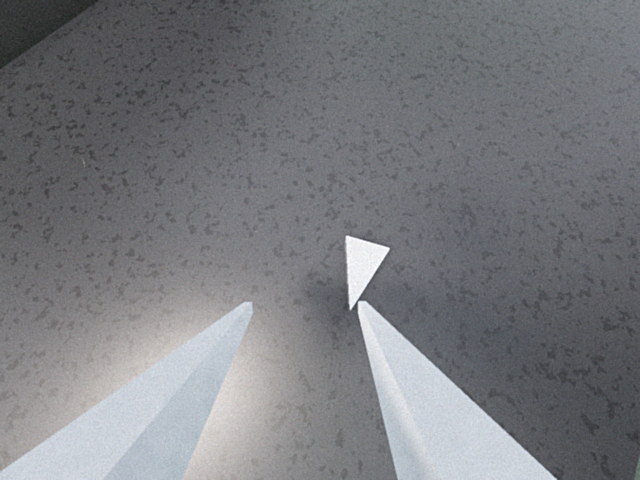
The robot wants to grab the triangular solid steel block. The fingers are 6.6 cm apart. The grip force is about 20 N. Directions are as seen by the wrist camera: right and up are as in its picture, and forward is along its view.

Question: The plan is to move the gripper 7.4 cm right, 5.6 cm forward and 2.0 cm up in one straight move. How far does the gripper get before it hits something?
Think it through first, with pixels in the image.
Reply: Path of the gripper's tip: (305, 306) to (395, 264)
Height above the table: 5.6 cm to 0.7 cm
After 8.5 cm, a finger hits the triangular solid steel block at (348, 264).
Answer: About 8.5 cm

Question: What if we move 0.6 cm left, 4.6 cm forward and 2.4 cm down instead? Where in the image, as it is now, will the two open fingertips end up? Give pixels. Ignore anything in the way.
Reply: (260, 320) and (341, 319)

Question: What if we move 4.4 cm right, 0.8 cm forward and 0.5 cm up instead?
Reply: (322, 296) and (423, 295)
